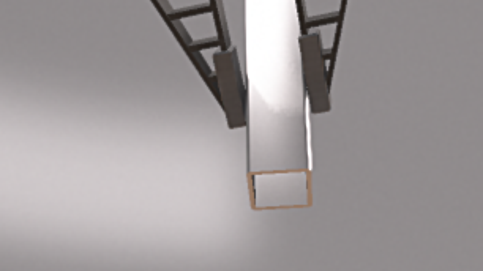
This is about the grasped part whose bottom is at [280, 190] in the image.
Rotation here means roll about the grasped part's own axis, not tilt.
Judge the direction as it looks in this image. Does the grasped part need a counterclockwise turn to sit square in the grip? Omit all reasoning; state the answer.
yes
